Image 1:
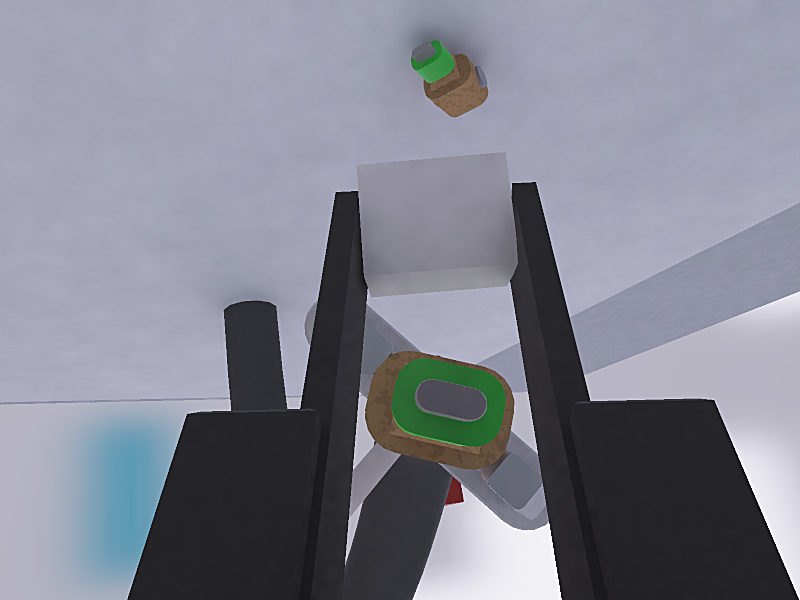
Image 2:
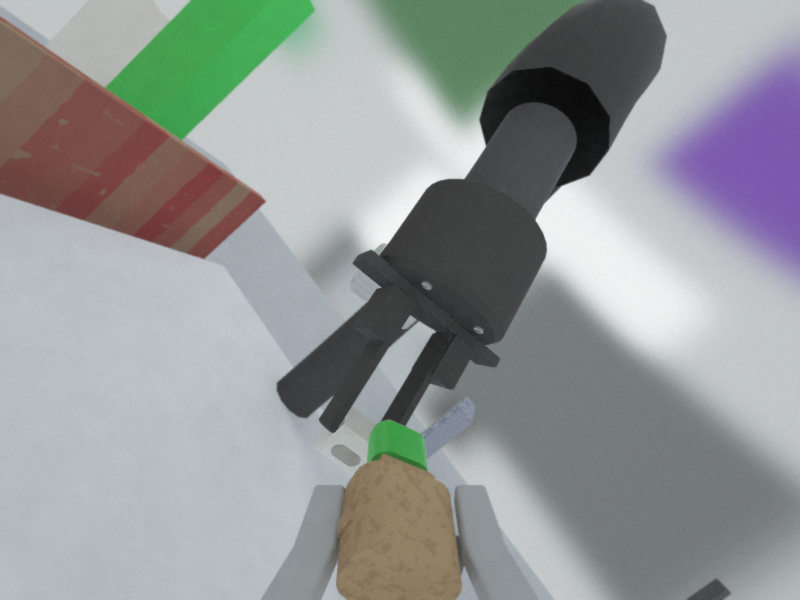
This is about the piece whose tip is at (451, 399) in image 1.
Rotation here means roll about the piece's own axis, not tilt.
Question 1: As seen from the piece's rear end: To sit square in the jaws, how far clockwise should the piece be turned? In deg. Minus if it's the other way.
-28.7
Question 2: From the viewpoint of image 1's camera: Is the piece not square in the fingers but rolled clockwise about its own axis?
no
